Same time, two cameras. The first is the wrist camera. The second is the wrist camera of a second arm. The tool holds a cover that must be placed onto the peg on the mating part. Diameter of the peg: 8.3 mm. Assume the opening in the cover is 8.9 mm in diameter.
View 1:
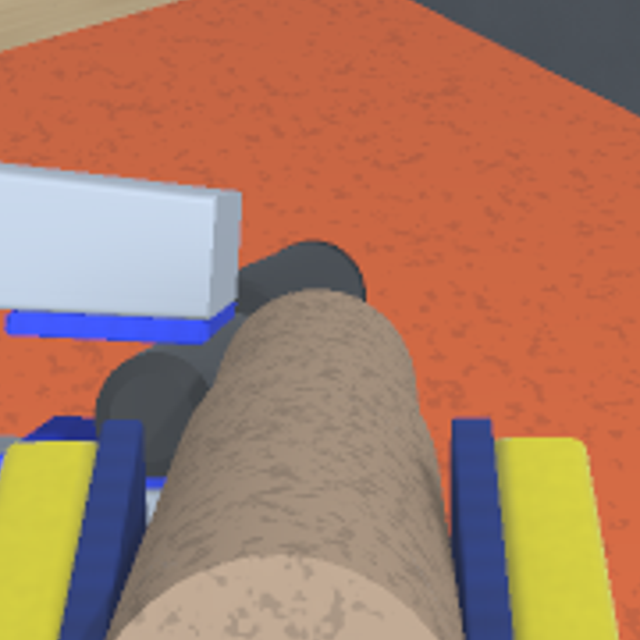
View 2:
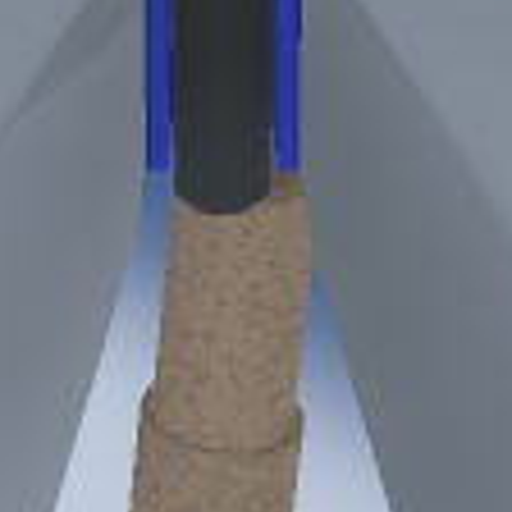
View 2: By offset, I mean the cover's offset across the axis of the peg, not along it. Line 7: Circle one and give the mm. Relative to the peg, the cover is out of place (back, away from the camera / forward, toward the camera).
Back, away from the camera, 11.3 mm
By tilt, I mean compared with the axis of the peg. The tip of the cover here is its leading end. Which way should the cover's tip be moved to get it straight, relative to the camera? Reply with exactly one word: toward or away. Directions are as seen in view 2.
away
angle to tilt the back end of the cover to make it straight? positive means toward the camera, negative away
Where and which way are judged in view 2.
+4°
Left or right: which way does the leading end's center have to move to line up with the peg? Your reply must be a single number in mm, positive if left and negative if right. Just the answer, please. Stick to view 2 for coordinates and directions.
2.4
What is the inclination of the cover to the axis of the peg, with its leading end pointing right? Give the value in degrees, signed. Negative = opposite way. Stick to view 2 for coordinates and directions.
6
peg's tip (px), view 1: [151, 417]
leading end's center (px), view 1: [317, 390]
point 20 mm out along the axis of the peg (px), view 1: [91, 462]
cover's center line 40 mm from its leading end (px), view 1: [295, 585]
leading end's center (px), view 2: [250, 171]
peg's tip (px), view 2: [222, 203]
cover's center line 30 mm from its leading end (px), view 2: [216, 468]
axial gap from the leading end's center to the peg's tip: 0.9 mm
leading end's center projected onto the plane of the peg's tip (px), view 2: [250, 161]
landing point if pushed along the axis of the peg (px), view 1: [318, 388]
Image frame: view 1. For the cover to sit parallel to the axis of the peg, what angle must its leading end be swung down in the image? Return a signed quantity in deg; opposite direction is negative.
6
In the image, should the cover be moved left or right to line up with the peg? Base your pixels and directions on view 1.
Left
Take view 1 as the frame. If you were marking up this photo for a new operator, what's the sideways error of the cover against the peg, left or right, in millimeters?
Right, 11.3 mm
